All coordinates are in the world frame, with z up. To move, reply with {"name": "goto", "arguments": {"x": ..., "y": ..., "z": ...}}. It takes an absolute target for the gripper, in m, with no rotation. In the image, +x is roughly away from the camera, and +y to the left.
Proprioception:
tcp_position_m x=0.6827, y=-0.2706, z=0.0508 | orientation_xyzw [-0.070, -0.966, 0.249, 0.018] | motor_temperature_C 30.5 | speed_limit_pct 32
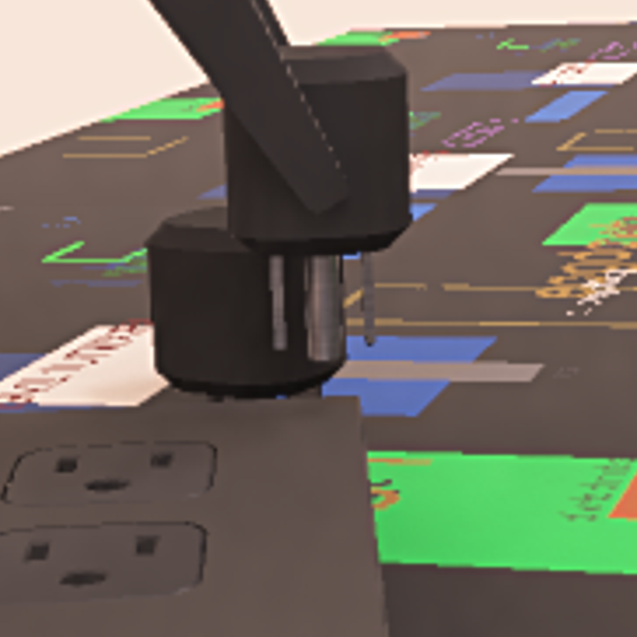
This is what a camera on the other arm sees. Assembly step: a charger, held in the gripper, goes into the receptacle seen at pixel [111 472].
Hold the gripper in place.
{"name": "goto", "arguments": {"x": 0.6827, "y": -0.2706, "z": 0.0508}}

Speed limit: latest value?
32%
